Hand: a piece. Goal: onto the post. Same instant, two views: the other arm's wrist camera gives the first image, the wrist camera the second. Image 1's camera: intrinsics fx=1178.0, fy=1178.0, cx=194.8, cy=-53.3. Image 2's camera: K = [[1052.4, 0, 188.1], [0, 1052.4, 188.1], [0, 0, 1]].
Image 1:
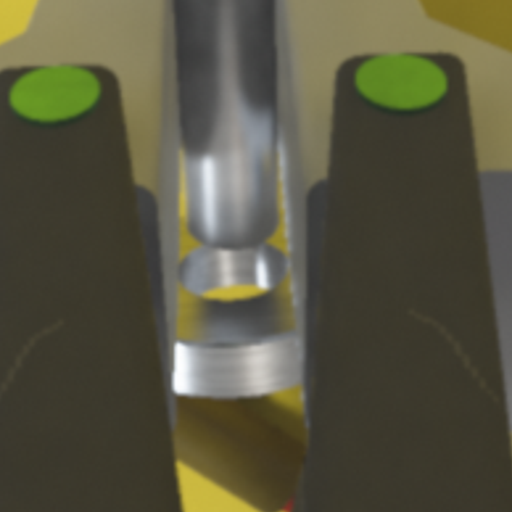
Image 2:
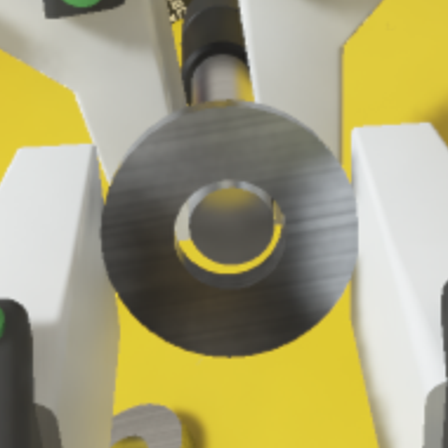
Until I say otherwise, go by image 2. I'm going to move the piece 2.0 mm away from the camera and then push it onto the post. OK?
Not yet. Swing the piece's rear end 11 deg away from the camera, pivoting on its leading end. Then make that move, and push it straight on.
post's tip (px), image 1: (232, 219)
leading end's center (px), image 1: (233, 267)
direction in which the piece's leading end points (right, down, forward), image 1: [-0.09, -0.96, -0.26]
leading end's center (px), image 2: (228, 222)
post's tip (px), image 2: (231, 227)
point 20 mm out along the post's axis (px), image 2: (239, 347)
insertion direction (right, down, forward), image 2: [0.01, -0.39, 0.92]
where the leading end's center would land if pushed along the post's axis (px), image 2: (227, 206)
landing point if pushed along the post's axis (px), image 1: (231, 235)
